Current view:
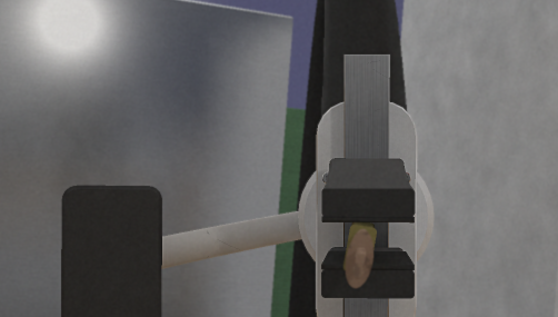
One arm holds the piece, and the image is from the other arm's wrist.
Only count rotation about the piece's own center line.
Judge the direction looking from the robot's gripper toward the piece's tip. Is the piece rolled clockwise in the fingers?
No
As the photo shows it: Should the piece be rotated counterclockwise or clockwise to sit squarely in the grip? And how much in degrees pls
10° counterclockwise
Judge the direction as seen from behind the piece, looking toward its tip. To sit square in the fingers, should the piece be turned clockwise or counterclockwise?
Clockwise
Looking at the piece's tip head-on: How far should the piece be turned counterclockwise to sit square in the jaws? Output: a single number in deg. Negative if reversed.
10
